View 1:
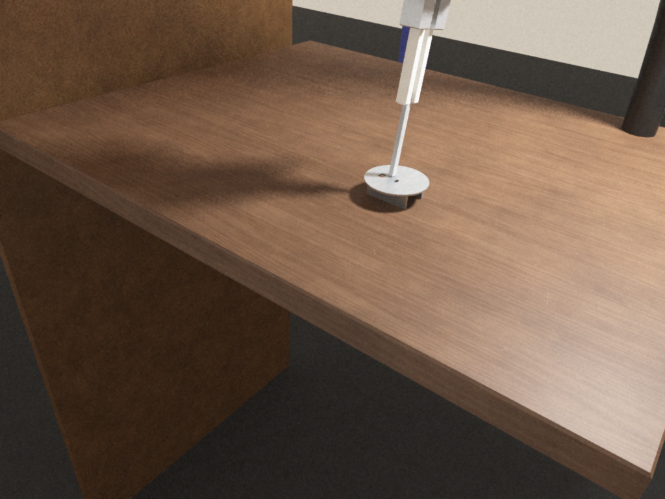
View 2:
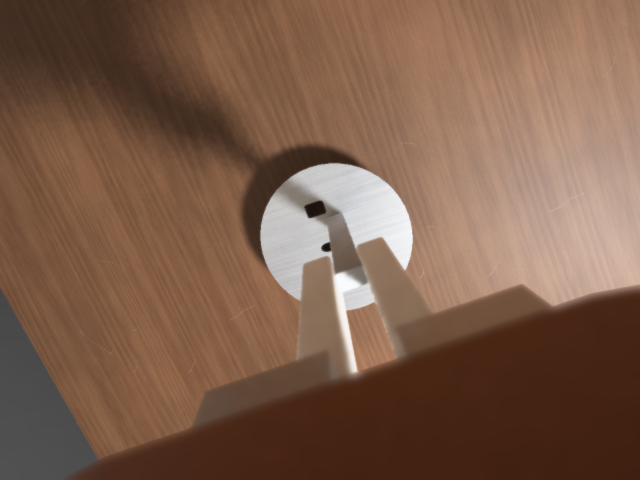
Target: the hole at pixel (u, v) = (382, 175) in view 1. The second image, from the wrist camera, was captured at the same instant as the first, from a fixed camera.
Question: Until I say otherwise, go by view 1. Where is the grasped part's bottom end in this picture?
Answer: [392, 174]
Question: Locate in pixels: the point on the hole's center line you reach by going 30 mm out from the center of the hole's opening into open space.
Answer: [385, 148]
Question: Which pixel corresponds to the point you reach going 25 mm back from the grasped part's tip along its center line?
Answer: [396, 151]
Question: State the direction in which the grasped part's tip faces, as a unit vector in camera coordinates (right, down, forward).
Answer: [-0.14, 0.88, 0.45]
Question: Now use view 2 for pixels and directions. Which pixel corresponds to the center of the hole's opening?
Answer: [315, 209]
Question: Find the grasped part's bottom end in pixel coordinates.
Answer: [336, 221]
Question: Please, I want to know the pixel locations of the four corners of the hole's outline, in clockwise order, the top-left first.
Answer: [303, 205], [322, 199], [327, 213], [308, 219]
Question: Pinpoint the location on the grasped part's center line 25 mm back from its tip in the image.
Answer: [339, 233]
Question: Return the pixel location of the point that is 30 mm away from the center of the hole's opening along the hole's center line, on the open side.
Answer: [304, 226]
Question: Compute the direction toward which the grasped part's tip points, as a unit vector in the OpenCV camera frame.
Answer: [-0.02, -0.22, 0.98]
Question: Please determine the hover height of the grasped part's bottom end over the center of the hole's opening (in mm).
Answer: 0.7
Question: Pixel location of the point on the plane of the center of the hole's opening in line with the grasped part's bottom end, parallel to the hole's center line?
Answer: [336, 220]
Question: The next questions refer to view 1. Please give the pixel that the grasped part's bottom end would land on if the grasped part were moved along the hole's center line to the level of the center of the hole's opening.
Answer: [392, 175]
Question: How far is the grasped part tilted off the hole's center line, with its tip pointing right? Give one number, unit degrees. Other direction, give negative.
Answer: -5
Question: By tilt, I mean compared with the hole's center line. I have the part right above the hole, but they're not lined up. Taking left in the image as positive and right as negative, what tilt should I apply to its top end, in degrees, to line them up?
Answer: 5°
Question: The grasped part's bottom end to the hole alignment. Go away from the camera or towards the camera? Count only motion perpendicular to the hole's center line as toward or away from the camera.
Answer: Towards
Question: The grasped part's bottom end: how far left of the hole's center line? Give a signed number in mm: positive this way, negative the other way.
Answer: -10.0
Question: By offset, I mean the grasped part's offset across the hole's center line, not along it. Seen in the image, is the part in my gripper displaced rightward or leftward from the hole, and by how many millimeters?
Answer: Rightward, 10.0 mm
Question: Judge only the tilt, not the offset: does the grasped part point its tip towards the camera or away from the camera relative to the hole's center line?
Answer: Towards
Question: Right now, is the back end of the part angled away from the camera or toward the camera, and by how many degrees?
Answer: Away from the camera, 7 degrees
